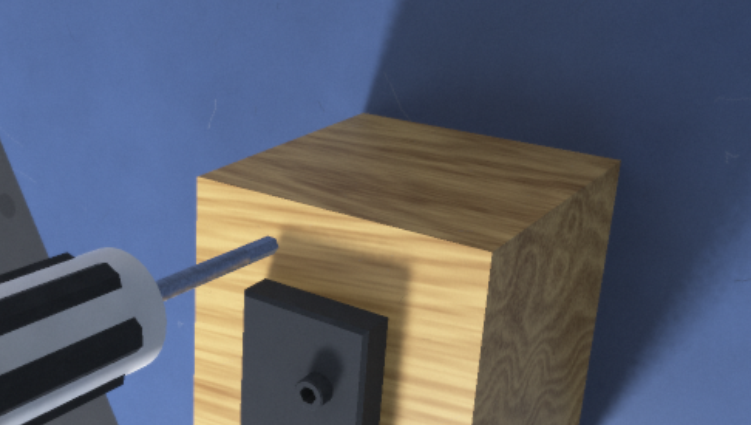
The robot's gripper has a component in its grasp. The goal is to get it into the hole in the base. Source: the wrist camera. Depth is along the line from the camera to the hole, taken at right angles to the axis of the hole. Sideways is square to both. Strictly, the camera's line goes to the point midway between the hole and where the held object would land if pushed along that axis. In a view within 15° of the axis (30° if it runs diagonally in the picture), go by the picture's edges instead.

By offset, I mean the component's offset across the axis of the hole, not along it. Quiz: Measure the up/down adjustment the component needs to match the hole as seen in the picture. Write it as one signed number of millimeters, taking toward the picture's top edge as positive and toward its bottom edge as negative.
-30.3 mm

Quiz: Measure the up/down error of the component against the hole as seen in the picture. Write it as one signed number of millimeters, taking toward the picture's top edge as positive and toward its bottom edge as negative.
+30.3 mm

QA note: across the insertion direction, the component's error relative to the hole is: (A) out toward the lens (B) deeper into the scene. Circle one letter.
A

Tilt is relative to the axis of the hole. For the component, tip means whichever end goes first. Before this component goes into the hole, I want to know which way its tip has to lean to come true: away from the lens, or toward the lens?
Toward the lens

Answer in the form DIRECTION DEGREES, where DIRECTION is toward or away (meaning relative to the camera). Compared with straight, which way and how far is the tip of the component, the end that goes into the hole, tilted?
away 2

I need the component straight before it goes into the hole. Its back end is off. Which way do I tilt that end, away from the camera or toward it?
Away from the camera.

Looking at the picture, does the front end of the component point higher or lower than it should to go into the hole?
lower
